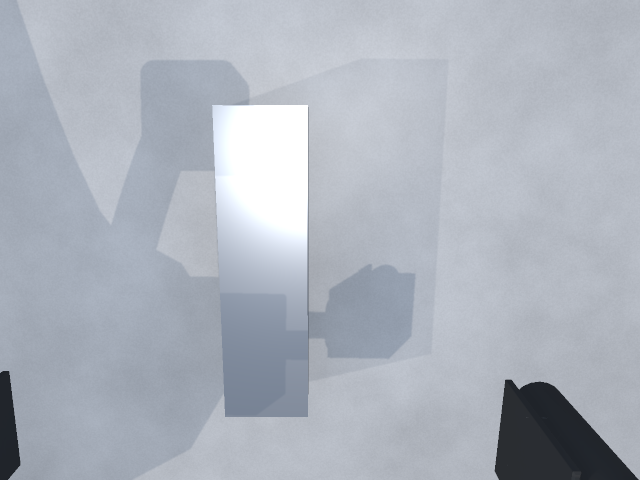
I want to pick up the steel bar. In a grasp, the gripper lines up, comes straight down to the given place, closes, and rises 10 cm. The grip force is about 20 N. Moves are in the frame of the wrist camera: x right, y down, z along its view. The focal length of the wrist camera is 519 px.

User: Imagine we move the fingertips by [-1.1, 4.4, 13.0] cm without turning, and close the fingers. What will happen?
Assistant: The fingers miss it, and close on air.

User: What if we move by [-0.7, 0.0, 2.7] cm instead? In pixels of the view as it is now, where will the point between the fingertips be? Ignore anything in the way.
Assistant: [245, 385]

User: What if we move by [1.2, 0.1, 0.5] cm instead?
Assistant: [315, 421]

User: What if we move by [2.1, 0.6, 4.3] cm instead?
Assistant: [349, 390]

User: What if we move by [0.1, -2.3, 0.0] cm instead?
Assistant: [263, 312]

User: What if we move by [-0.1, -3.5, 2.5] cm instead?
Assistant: [266, 252]

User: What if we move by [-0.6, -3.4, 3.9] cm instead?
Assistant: [254, 253]

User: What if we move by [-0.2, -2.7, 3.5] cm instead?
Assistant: [267, 278]
